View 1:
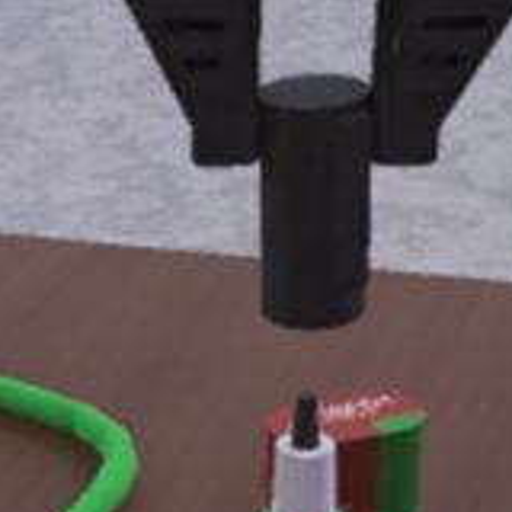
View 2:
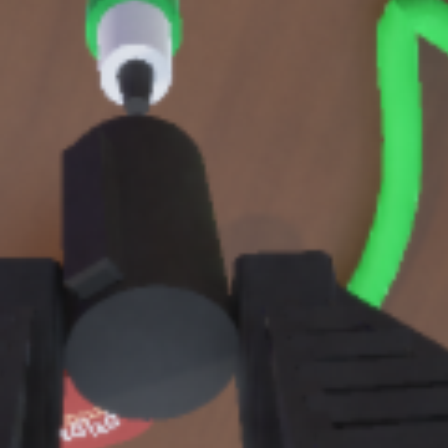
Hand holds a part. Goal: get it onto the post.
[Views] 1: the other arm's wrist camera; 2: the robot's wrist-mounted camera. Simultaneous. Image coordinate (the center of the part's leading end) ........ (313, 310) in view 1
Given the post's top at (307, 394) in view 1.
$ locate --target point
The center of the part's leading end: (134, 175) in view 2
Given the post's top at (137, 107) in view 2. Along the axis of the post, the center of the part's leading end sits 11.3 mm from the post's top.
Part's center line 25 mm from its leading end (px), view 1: (313, 118)
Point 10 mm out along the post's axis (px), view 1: (309, 324)
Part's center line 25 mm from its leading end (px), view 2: (150, 330)
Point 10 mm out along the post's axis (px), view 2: (139, 155)
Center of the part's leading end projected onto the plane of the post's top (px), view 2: (132, 119)
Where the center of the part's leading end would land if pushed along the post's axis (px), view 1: (310, 390)

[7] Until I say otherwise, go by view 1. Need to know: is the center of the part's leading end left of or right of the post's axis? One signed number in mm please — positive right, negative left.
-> 0.4

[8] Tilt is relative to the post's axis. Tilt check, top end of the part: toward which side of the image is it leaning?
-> Left

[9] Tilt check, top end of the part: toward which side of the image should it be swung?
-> Right

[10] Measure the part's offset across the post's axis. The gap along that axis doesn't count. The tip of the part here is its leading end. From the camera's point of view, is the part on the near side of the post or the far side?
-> The far side.

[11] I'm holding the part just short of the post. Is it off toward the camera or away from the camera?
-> It's off away from the camera.

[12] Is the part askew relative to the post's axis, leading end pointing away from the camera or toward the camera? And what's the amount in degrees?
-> Away, 1°
